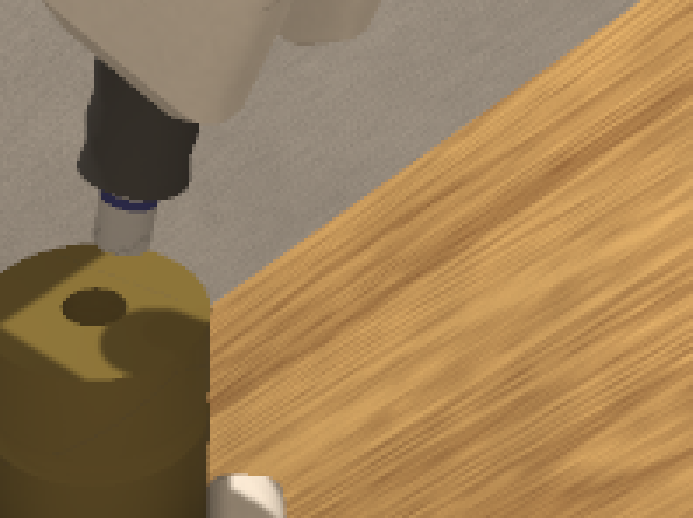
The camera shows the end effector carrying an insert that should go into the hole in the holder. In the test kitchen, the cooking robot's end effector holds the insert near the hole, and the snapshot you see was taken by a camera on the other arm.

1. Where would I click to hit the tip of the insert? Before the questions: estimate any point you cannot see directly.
(121, 241)
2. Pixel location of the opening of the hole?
(94, 306)
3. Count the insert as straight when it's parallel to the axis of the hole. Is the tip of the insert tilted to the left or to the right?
The tip is tilted to the left.
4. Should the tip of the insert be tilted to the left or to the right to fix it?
The tip should be tilted to the right.
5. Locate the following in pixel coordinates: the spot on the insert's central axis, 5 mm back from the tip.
(133, 171)
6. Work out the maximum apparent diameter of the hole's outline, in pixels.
65 px
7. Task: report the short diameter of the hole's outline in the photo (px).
38 px
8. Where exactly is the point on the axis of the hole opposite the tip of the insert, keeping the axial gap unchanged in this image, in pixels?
(93, 229)
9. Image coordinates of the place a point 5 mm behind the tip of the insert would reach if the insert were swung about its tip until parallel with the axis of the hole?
(120, 172)
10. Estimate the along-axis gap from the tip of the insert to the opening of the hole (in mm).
5.8 mm
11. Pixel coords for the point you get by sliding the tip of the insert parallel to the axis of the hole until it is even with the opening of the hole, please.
(121, 318)
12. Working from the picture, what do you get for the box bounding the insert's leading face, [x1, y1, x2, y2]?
[92, 226, 150, 256]
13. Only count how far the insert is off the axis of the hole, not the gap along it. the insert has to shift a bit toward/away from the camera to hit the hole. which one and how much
away, 1.4 mm
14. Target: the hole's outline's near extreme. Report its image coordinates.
(94, 326)
